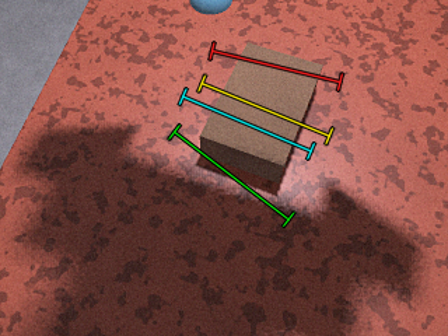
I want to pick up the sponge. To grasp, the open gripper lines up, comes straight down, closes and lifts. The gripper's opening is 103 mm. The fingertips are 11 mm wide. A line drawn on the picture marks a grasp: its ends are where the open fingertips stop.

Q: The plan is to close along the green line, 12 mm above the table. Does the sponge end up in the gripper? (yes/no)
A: no
